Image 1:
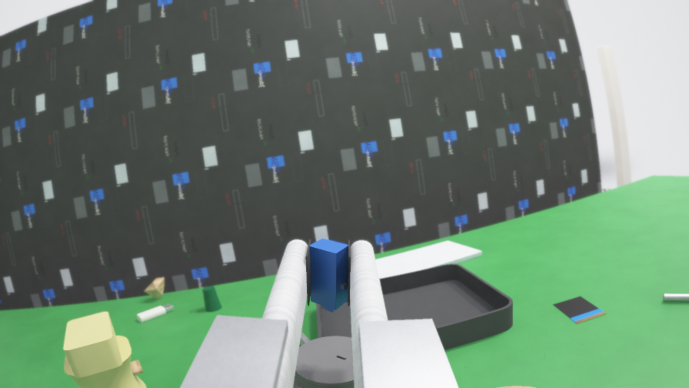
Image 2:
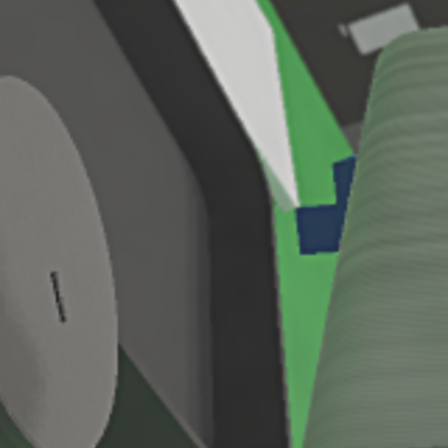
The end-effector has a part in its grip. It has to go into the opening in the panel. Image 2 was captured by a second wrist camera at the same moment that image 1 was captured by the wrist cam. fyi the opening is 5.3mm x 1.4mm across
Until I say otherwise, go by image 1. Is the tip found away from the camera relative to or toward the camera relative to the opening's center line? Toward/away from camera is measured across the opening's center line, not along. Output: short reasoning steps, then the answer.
Image 1: tip at [329, 310], opening at [341, 357]
Image 2: tip at [298, 231], opening at [58, 296]
Let g be the gap along the axis, d the offset away from image 1's camera, and s the offset to the right in image 1
s ≈ -4.4 mm
In image 1 it looks 22.0 mm out along the axis: 0.81 g + 0.58 d + 0.01 s = 22.0
In image 2 it looks -2.4 mm across the axis (down is positive): -0.65 d + 0.76 s = -2.4
Solving: g = 28.3 mm, d = -1.5 mm
Final answer: toward
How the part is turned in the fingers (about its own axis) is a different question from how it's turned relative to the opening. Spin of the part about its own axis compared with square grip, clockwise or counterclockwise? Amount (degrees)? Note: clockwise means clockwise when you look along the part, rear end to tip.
clockwise, 32 deg
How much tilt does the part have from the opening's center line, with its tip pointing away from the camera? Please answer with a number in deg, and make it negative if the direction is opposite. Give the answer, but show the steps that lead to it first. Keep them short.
If it were straight, the part would be seen about 62° from end-on
It's seen about 56° from end-on
Its rear end leans 62 - 56 = 6° toward the camera, so its tip points away from the camera
Final answer: 6
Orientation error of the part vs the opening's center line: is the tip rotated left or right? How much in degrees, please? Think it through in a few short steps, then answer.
Tip at [329, 310]
30 mm back along its center line: [328, 251]
If it were straight, that would be at [325, 249]
The difference has a component of 2.9 px right
At about 2.34 px/mm, that's 2.9 / 2.34 = 1.2 mm
Its rear end leans asin(1.2 / 30) = 2° that way, so its tip points left
Final answer: left, 2 deg
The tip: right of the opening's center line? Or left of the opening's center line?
left
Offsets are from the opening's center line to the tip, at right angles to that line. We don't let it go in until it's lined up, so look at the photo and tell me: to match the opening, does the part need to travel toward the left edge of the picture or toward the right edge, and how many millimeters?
Toward the right edge, 4.4 mm
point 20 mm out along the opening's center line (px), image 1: [339, 323]
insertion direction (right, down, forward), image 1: [0.04, 0.99, 0.16]
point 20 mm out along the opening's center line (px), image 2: [234, 266]
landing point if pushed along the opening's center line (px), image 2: [40, 276]
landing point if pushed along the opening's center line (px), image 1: [332, 359]
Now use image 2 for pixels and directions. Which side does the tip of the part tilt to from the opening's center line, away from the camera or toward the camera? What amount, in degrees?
away, 3 deg
